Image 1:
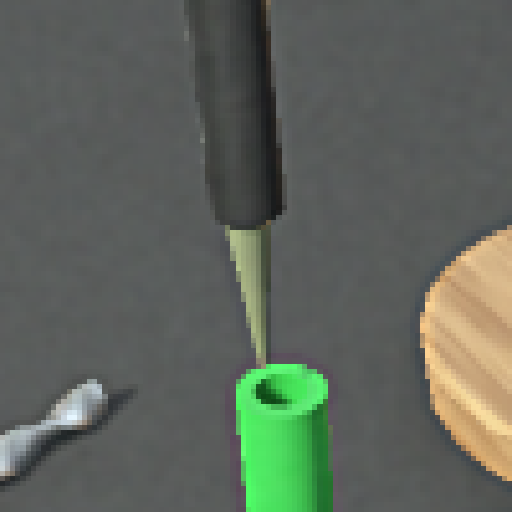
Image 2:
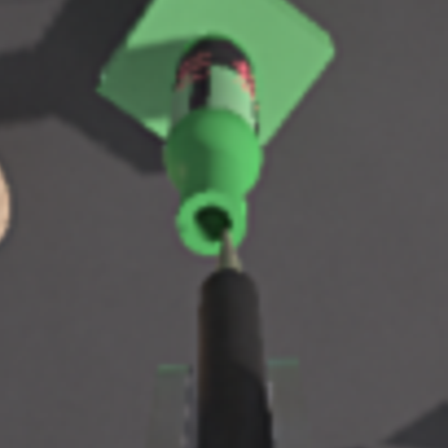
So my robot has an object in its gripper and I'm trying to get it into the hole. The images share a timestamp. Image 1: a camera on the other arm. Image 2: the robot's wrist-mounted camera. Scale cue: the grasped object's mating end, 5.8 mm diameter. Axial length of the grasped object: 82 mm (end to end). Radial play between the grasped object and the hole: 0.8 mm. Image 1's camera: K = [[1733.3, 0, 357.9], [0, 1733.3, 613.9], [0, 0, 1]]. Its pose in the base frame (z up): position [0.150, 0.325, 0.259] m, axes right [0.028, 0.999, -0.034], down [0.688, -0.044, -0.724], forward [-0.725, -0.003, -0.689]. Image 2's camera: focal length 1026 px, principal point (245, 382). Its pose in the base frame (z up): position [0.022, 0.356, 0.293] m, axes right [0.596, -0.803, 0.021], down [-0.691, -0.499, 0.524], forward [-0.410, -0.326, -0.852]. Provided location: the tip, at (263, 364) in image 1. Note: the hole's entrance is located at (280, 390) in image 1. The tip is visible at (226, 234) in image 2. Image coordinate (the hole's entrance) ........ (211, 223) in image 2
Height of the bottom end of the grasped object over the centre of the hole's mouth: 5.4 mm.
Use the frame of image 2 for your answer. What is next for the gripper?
Move the object 3 mm left. Then push it straight in.
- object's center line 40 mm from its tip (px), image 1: (233, 75)
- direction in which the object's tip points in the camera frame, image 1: [0.05, 0.72, 0.69]
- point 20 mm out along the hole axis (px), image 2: (211, 272)
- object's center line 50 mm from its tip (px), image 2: (232, 389)
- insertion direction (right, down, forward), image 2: [-0.02, -0.52, 0.85]
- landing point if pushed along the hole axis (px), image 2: (226, 222)
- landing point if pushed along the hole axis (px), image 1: (266, 398)

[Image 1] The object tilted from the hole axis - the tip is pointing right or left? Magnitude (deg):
right, 1°

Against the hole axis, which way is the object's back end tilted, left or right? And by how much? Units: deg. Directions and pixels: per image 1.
left, 1°
